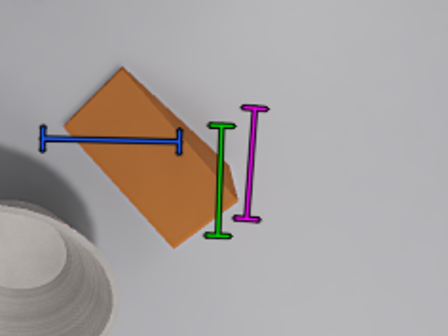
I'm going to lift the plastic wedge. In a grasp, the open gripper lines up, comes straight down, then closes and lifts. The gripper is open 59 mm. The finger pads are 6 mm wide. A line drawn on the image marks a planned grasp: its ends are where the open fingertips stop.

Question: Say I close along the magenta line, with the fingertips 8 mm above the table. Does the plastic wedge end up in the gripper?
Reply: No
